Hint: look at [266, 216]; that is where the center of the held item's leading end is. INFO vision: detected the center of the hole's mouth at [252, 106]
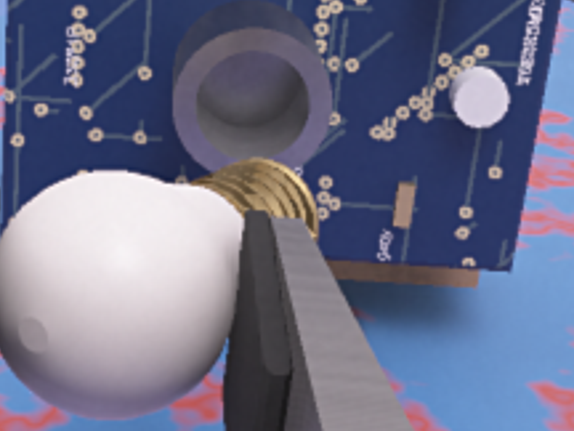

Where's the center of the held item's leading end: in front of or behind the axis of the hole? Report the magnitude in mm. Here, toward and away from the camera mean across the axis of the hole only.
Behind, 1.7 mm

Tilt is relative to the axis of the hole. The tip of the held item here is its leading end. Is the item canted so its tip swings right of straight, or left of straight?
Right

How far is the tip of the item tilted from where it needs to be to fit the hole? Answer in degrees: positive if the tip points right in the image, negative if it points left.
+33°

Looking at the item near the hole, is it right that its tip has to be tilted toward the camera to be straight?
Yes

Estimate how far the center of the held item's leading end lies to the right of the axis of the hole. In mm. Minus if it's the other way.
-0.3

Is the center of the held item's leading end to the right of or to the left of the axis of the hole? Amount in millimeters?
Left, 0.3 mm

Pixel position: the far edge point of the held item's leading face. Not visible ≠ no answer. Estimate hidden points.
[270, 275]

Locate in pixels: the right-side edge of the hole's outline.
[309, 97]

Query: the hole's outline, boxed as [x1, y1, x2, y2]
[195, 51, 309, 160]

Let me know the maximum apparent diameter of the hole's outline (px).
115 px

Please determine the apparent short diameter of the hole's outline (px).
108 px

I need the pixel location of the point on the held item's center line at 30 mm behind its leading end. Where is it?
[72, 315]

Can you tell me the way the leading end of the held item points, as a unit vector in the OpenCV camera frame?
[0.58, -0.29, 0.76]

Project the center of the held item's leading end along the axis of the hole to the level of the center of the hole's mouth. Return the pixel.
[252, 121]

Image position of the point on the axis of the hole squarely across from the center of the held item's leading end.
[267, 199]
